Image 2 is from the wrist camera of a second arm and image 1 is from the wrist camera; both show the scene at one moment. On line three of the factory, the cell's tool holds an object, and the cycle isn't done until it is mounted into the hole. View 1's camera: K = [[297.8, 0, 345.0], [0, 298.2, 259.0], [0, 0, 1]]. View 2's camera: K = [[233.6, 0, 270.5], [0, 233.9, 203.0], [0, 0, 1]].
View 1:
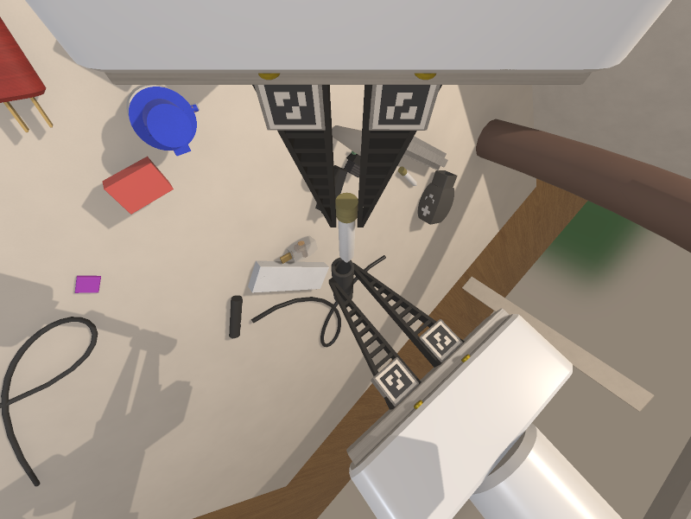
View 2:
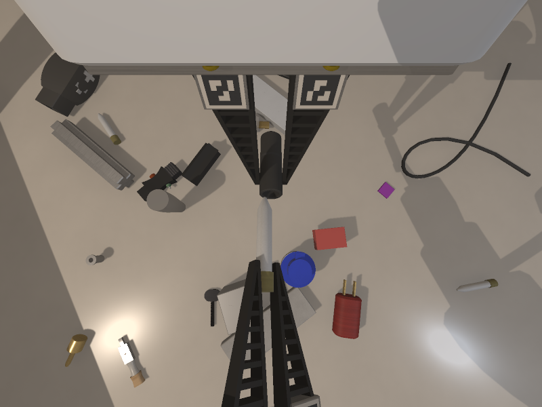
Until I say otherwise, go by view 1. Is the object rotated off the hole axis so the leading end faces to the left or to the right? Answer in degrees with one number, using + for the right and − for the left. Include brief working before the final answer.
Leading end at (346, 260)
50 mm back along its center line: (346, 203)
If it were straight, that would be at (346, 203)
The difference has a component of 0.0 px to the right
At about 2.26 px/mm, that's 0.0 / 2.26 = 0.0 mm
Its rear end leans asin(0.0 / 50) = 0° that way
Answer: 0

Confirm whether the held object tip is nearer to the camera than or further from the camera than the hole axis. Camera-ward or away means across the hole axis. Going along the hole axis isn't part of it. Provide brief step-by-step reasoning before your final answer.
View 1: leading end at (346, 260), hole at (342, 266)
View 2: leading end at (264, 197), hole at (271, 194)
Let g be the gap along the axis, d the offset away from view 1's camera, and s the offset to the right in view 1
s ≈ 2.4 mm
In view 1 it looks 3.3 mm out along the axis: 0.49 g + 0.87 d - 0.01 s = 3.3
In view 2 it looks 1.9 mm out along the axis: 0.9 g + 0.34 d - 0.27 s = 1.9
Solving: g = 1.8 mm, d = 2.8 mm
Answer: Further

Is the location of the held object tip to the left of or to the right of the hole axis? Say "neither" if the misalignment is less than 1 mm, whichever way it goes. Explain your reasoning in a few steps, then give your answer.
Leading end at (346, 260), hole at (342, 266)
Gap along the axis ≈ 1.7 mm
Pushed straight in, it lands at (346, 262)
Its miss has a component of 4.1 px to the right
Scale that way ≈ 1.7 px/mm
Offset = 4.1 / 1.7 = 2.4 mm
Answer: Right

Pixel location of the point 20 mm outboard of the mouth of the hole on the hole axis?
(342, 248)

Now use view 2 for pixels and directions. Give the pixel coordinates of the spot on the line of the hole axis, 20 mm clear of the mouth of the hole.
(271, 227)

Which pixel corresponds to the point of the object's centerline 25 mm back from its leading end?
(264, 239)

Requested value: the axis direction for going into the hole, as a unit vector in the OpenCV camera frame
[0.00, -0.92, 0.40]

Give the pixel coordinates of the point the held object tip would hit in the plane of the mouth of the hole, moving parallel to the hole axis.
(264, 195)
